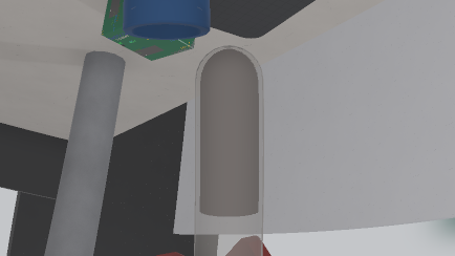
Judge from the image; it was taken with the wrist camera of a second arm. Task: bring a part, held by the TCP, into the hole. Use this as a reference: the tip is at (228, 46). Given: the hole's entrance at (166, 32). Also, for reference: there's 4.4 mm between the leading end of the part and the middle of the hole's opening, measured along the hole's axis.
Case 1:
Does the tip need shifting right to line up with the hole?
No
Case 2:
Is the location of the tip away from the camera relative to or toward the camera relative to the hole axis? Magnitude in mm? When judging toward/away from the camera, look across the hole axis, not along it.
3.8 mm toward
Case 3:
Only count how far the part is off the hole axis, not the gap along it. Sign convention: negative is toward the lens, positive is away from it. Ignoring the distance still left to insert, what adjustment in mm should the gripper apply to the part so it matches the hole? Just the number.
3.8
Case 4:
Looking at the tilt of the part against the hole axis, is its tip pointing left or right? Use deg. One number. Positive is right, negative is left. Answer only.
0
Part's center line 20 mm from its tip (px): (229, 131)
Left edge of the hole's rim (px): (131, 32)
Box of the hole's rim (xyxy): [131, 24, 201, 38]
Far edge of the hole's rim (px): (168, 38)
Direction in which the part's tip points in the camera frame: [0.01, -0.99, 0.17]
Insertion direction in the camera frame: [0.01, -0.99, 0.17]
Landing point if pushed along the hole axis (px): (228, 28)
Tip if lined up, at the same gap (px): (166, 49)
